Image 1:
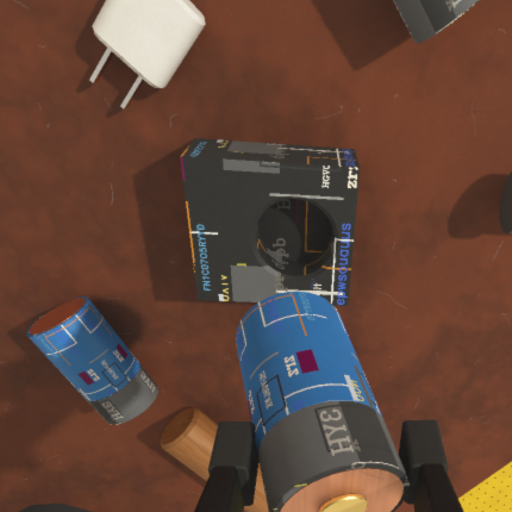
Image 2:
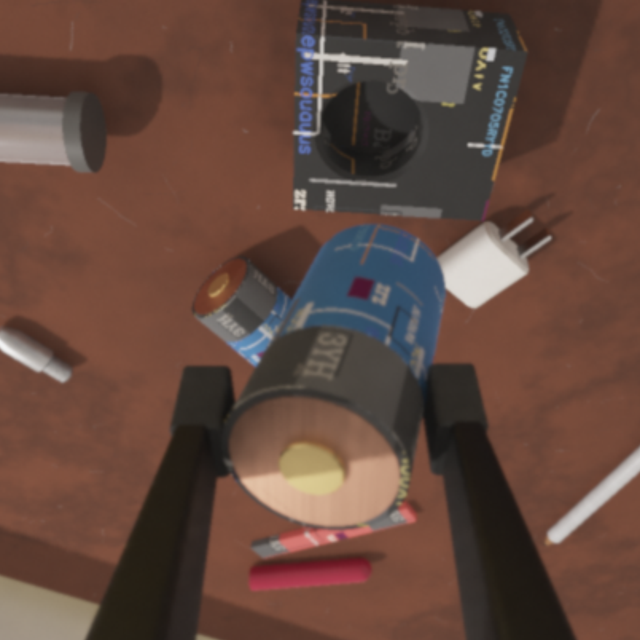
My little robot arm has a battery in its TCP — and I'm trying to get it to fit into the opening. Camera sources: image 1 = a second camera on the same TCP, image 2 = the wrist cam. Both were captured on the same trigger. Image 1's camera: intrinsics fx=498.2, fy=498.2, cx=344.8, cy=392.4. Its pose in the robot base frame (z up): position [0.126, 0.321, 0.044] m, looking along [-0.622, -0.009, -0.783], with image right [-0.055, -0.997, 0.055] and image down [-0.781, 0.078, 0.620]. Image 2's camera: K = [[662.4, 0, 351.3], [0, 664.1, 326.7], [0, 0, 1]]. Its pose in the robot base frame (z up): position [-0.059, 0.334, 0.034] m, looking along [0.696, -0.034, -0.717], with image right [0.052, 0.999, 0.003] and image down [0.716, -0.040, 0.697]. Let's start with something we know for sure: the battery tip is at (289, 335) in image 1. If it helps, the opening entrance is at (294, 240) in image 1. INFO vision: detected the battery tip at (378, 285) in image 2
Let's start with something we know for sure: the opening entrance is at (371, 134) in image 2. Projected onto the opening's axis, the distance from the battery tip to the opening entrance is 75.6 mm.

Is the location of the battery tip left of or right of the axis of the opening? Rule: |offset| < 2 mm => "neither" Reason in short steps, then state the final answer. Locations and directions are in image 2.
Tip at (378, 285), opening at (371, 134)
Gap along the axis ≈ 75.6 mm
Pushed straight in, it lands at (370, 133)
Its miss has a component of 0.6 px left
Scale that way ≈ 3.08 px/mm
Offset = 0.6 / 3.08 = 0.2 mm
Answer: neither

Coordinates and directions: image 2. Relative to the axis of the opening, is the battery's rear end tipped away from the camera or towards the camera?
towards

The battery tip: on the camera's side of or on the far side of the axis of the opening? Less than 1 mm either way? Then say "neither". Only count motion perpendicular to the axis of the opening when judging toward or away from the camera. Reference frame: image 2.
neither

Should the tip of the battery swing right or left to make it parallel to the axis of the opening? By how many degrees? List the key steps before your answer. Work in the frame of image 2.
Tip at (378, 285)
50 mm back along its center line: (328, 422)
If it were straight, that would be at (386, 458)
The difference has a component of 54.9 px left
At about 5.38 px/mm, that's 54.9 / 5.38 = 10.2 mm
Its rear end leans asin(10.2 / 50) = 12° that way, so its tip points right
Answer: 12° left

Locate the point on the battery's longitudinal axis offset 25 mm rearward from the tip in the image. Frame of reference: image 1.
(307, 393)

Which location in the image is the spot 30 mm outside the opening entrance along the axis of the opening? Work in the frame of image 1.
(293, 271)

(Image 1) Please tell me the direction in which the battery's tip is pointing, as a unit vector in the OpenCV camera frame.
[-0.27, -0.72, 0.64]

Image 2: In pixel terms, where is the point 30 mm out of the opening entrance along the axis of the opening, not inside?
(373, 184)

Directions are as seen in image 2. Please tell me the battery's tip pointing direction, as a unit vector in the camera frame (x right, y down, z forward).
[0.21, -0.55, 0.81]

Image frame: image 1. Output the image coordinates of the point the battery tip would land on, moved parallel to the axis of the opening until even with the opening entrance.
(295, 241)

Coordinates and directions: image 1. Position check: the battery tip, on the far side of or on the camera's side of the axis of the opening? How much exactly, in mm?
0.1 mm to the far side
